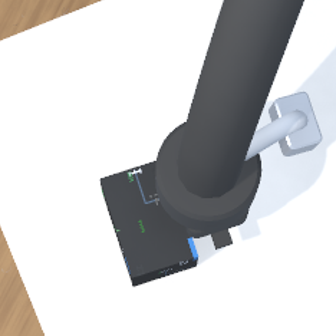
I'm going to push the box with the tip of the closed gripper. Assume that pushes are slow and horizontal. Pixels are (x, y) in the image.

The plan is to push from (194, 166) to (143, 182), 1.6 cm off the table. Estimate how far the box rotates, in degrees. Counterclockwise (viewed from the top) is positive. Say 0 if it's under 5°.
28
